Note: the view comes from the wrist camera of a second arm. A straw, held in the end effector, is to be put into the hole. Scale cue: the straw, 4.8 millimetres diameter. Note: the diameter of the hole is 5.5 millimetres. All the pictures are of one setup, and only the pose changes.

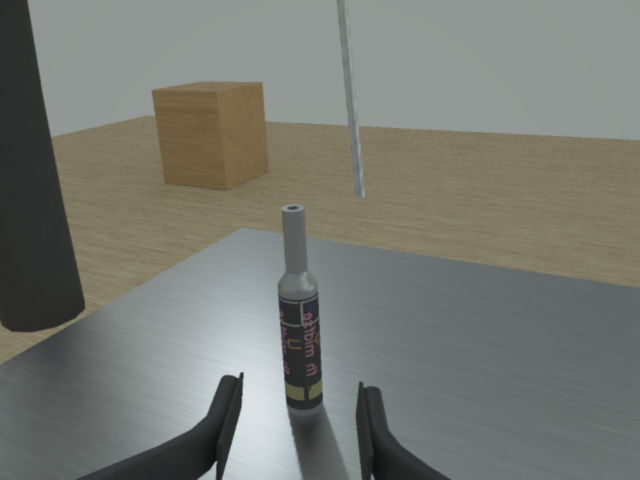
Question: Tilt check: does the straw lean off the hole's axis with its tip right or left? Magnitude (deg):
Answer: Right, 4°
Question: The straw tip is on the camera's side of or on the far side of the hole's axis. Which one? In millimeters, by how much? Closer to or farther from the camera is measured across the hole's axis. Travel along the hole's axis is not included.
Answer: Far side, 13.3 mm
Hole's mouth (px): [293, 208]
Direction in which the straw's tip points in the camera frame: [0.11, 0.94, 0.33]

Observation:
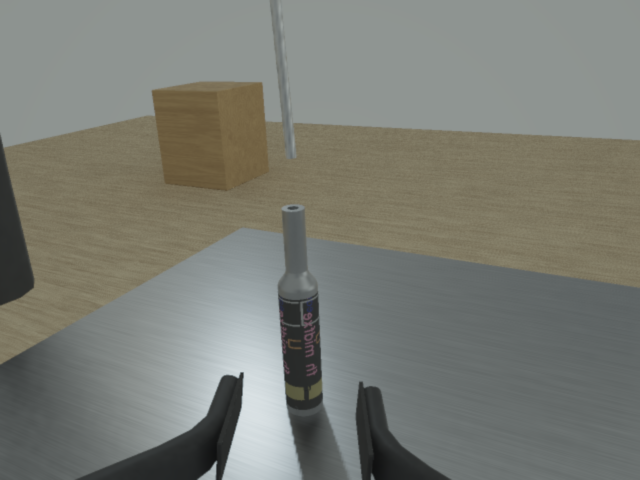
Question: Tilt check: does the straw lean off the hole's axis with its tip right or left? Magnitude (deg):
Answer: Right, 2°
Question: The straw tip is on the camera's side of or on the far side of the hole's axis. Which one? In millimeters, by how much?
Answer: Far side, 0.9 mm
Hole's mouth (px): [293, 208]
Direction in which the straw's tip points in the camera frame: [0.08, 0.93, 0.35]

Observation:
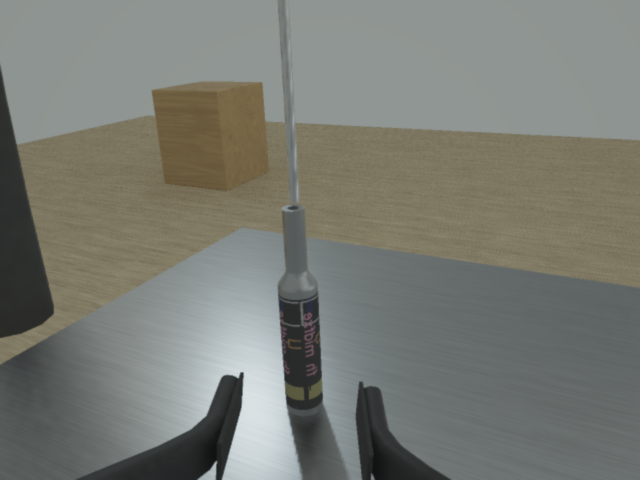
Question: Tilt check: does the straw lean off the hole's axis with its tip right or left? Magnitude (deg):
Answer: 0°
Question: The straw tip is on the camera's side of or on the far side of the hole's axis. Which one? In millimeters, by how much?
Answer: Far side, 8.6 mm
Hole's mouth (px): [293, 208]
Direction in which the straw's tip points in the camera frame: [0.04, 0.93, 0.37]
